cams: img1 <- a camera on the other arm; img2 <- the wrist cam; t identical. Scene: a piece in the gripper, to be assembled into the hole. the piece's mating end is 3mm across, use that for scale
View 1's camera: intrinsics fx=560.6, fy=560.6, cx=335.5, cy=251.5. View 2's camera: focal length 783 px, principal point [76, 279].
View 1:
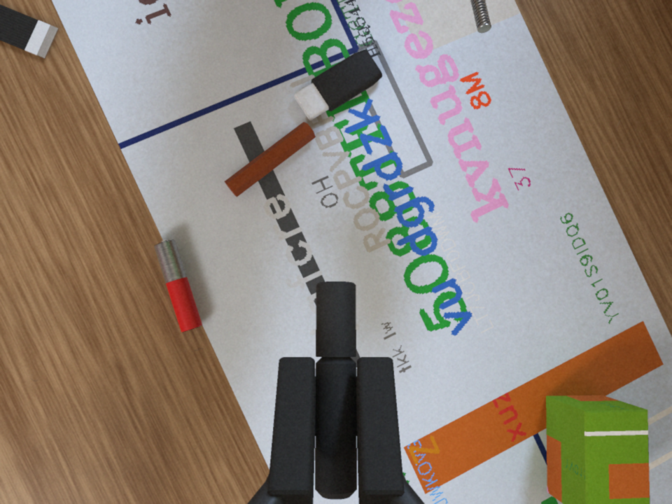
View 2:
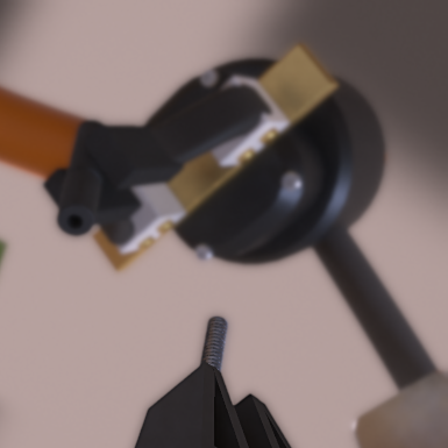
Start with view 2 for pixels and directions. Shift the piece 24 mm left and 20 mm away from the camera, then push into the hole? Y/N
No. Tilt the piece's tail end 8 degrees right and 4 degrees towards the camera, pivoting on its tip. Then make that move, and push it straight in.
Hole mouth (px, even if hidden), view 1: [336, 283]
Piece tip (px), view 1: [484, 29]
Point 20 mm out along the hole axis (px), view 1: [336, 188]
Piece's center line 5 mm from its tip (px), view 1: [479, 8]
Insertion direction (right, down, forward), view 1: [0.00, 0.99, -0.17]
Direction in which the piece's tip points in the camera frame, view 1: [0.14, 0.96, -0.23]
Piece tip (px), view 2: [218, 322]
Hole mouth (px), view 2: [74, 221]
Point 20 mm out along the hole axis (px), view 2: [63, 280]
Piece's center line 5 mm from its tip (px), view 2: [213, 348]
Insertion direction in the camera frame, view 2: [0.11, -0.60, 0.79]
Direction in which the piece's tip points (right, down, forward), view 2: [0.25, -0.64, 0.73]
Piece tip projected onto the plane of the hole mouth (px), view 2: [207, 142]
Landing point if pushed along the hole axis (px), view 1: [496, 279]
